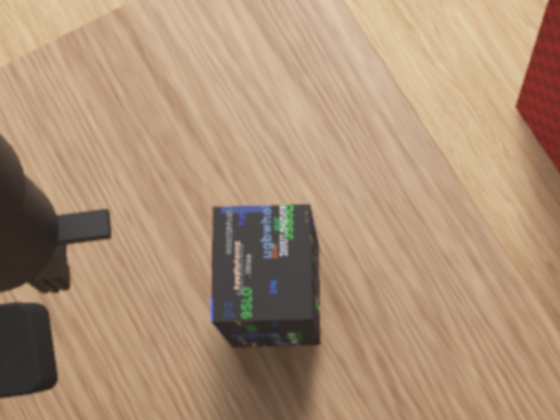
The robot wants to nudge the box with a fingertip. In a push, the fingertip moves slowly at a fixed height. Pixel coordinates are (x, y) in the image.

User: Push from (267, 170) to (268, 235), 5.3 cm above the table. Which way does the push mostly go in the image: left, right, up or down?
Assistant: down

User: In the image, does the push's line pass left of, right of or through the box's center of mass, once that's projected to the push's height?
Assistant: Through it

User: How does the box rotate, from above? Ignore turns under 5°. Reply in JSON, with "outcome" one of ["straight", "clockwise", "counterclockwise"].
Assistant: {"outcome": "straight"}
